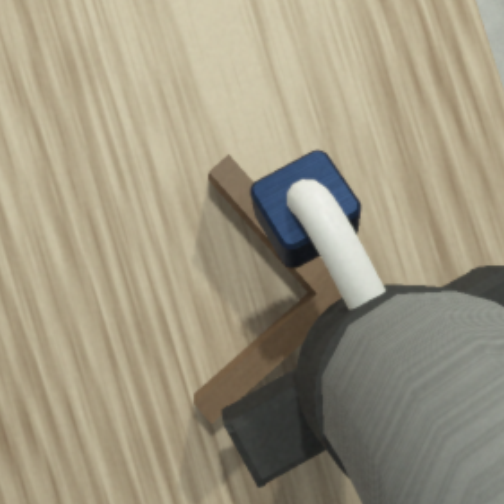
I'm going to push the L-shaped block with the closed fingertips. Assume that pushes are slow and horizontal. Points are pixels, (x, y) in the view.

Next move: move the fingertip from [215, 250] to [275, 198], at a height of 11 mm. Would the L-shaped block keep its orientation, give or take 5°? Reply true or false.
false
